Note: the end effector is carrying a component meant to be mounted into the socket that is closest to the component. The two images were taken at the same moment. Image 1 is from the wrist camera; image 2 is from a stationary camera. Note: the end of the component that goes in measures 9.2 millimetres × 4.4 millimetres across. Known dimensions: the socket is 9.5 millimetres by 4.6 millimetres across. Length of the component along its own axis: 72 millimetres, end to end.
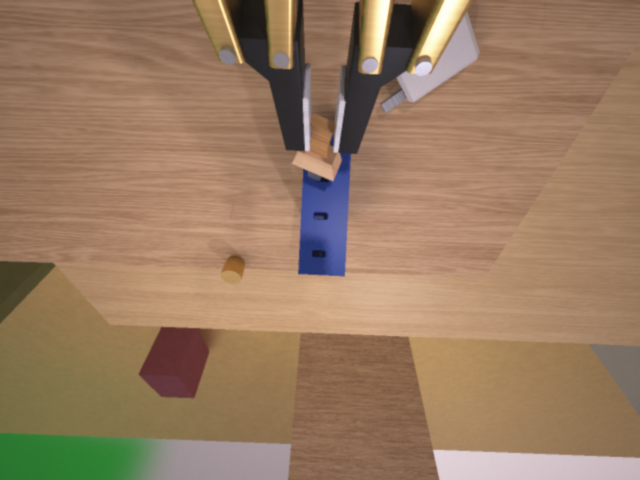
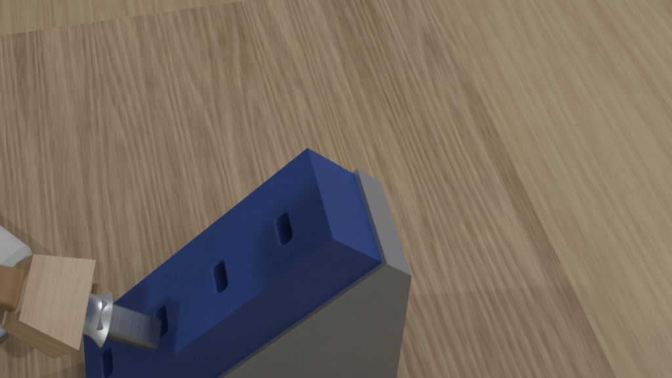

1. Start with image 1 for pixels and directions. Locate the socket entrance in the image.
x=322, y=178

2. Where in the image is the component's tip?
x=314, y=176

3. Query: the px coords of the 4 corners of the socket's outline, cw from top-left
x=315, y=174, x=329, y=175, x=329, y=181, x=315, y=181

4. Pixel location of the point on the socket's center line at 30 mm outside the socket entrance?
x=323, y=165

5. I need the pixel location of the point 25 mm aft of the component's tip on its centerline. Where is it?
x=316, y=163

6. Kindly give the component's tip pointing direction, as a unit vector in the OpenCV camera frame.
[-0.07, 0.06, 1.00]

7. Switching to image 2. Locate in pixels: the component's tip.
x=155, y=335

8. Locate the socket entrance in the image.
x=160, y=321

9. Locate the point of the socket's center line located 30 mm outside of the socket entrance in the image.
x=76, y=293

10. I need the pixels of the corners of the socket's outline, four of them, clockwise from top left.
x=154, y=311, x=164, y=304, x=167, y=331, x=157, y=338

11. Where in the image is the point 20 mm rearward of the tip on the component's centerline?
x=96, y=316

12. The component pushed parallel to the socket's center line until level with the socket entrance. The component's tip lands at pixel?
x=162, y=337

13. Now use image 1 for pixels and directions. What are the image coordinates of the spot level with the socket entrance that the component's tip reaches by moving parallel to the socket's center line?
x=314, y=177

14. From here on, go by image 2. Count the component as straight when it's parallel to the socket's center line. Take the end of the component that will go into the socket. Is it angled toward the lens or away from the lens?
Toward the lens

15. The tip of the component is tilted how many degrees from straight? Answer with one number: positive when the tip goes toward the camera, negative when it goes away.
+5°

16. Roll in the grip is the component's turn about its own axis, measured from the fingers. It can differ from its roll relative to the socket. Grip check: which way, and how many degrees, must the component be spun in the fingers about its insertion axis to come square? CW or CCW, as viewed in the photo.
CCW 19°

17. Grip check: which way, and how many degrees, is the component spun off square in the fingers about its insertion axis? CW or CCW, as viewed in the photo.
CW 19°

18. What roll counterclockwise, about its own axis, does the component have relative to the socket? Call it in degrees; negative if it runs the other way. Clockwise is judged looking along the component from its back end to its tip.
-20

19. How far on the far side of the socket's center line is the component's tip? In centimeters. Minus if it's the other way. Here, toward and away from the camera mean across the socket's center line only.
-0.33

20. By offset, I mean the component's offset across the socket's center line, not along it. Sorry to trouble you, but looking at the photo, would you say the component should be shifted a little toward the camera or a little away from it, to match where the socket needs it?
away

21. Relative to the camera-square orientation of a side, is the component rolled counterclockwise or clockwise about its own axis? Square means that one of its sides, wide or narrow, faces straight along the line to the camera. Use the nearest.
counterclockwise

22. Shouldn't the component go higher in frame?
Yes

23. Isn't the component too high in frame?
No

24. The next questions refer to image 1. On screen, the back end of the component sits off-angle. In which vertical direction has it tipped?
Up

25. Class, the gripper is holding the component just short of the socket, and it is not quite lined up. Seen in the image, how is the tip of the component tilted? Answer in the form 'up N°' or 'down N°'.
down 4°
